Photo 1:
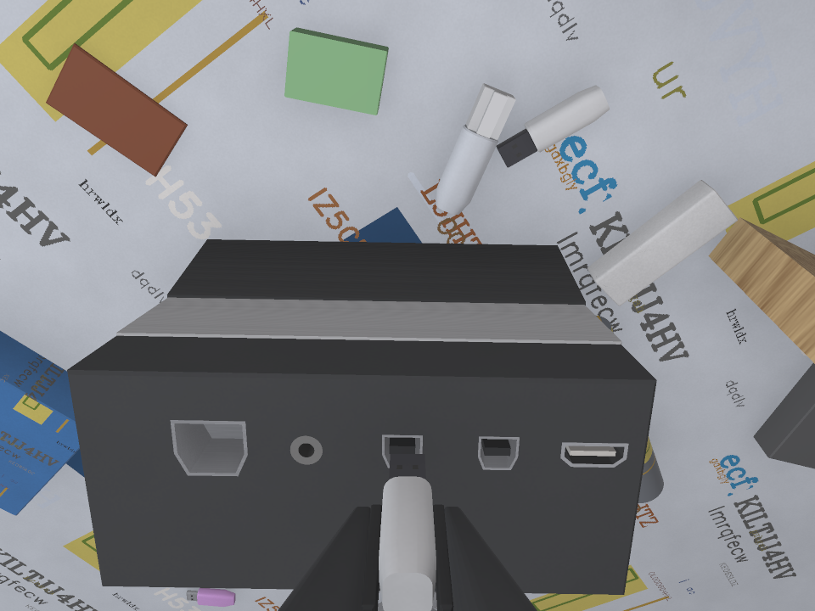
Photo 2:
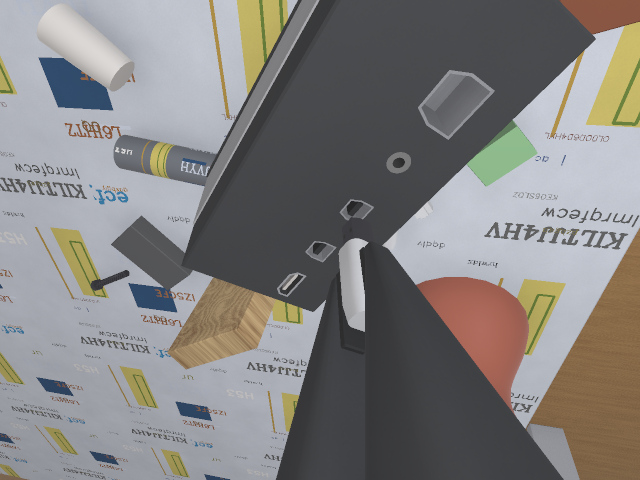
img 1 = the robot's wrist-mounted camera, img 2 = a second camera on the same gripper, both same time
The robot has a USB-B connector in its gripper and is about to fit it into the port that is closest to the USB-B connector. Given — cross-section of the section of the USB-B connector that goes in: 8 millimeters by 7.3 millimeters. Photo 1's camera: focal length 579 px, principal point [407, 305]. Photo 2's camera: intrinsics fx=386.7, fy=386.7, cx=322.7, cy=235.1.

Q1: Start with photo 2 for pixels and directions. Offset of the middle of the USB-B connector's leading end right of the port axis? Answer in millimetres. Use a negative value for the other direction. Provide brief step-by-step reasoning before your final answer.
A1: Tip at [355, 226], port at [355, 211]
Gap along the axis ≈ 6.7 mm
Pushed straight in, it lands at [353, 213]
Its miss has a component of 2.5 px left
Scale that way ≈ 2.82 px/mm
Offset = 2.5 / 2.82 = 0.9 mm
Final answer: -0.9
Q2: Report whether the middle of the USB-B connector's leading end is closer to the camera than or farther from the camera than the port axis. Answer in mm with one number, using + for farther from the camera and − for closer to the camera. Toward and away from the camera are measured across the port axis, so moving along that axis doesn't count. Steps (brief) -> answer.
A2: Photo 2: tip at [355, 226], port at [355, 211]
Photo 1: tip at [407, 467], port at [402, 451]
Let g be the gap along the axis, d the offset away from photo 2's camera, and s the offset to the right in photo 2
s ≈ -0.9 mm
In photo 2 it looks 5.1 mm out along the axis: 0.65 g + 0.76 d = 5.1
In photo 1 it looks 3.4 mm out along the axis: 0.51 g - 0.58 d - 0.63 s = 3.4
Solving: g = 6.7 mm, d = 1.0 mm
Final answer: 1.0
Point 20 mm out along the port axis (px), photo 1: [401, 501]
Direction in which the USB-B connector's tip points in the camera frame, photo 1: [0.00, -0.29, 0.96]
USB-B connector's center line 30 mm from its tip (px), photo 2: [363, 295]
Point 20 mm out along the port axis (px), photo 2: [361, 251]
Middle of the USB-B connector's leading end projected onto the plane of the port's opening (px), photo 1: [407, 451]
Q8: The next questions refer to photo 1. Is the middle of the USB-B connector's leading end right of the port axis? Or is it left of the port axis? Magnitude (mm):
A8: Right, 1.3 mm
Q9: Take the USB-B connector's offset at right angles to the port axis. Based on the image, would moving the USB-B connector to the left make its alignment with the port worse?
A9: No
